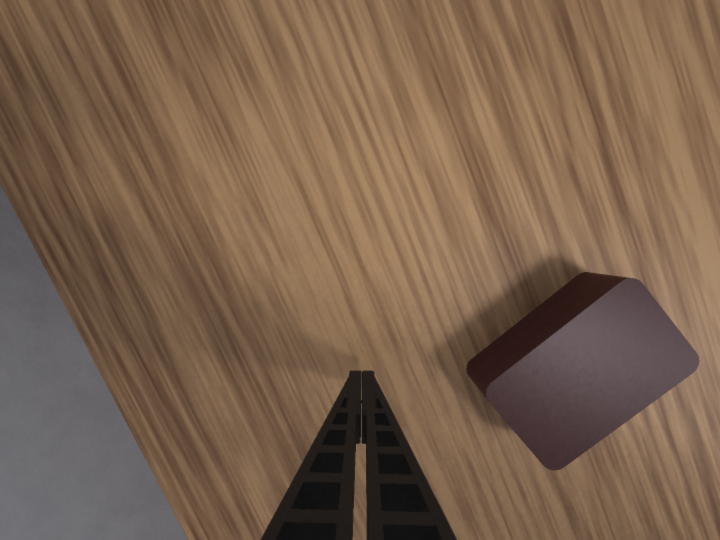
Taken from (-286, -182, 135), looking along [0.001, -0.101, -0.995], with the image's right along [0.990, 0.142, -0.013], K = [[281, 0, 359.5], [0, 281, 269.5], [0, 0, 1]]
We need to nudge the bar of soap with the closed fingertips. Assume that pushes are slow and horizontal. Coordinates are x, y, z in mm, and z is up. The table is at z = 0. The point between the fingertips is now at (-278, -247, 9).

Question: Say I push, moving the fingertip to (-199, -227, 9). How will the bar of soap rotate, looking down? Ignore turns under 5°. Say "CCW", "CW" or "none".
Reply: none

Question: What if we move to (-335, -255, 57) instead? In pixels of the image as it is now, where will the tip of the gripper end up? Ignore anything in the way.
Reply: (167, 459)

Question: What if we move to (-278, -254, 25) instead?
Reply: (359, 417)
